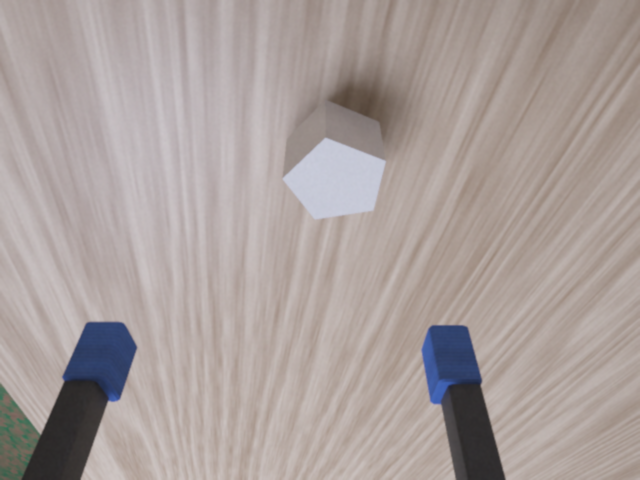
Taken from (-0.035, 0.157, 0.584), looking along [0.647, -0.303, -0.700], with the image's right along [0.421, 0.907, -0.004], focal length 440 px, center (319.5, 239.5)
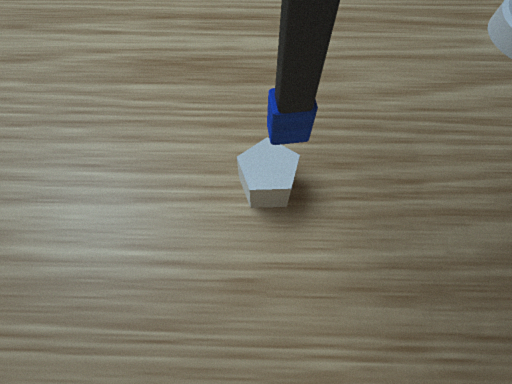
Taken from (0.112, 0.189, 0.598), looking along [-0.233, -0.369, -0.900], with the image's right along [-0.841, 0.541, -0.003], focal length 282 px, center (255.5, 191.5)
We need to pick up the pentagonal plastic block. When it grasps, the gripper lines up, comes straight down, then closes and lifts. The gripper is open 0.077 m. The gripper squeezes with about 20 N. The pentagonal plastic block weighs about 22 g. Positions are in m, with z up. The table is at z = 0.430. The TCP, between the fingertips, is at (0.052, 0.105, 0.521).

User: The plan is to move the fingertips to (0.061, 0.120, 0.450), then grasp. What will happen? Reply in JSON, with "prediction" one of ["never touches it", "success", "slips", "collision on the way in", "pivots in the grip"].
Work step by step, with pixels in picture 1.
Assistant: Open fingertips: (237, 174) and (440, 177)
Their height above the table: 0.020 m
Way in: clear.
The fingers overlap it by 0.006 m from their tips.
Width at the pads: 0.035 m
Once gripped, the pads press on it head-on.
Weight: about 22 g
Center of mass: (335, 162), 0.001 m horizontally from the middle of where it's gripped
The pads can hold that.
Answer: {"prediction": "success"}
